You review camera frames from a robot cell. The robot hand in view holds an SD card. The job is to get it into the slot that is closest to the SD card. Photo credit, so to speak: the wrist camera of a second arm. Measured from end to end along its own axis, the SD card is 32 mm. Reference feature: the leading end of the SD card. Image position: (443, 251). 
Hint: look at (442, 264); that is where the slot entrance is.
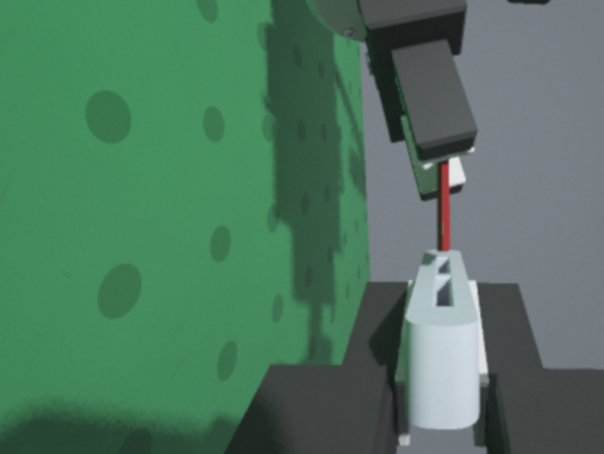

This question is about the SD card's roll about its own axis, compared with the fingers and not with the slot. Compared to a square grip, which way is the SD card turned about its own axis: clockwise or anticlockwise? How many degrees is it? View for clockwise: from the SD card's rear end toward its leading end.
2 deg anticlockwise
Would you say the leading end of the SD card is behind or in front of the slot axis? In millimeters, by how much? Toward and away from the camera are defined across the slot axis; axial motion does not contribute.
Can't tell exactly from this view: probably between 4.0 mm in front and 6.0 mm behind. I'd look again from closer, or from another side.
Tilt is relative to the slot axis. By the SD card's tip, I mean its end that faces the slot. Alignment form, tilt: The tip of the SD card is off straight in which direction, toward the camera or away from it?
The tip is off straight by 10° toward the camera.
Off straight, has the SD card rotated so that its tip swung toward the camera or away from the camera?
Toward the camera
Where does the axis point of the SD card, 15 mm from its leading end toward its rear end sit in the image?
(442, 202)
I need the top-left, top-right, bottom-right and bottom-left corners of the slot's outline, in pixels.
(438, 257), (447, 257), (448, 273), (437, 273)
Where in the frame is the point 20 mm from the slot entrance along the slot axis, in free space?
(443, 198)
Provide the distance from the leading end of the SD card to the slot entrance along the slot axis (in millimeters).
3.8
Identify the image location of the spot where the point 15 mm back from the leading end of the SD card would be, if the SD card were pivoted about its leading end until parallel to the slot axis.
(443, 202)
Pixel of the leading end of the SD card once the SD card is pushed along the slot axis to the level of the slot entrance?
(442, 264)
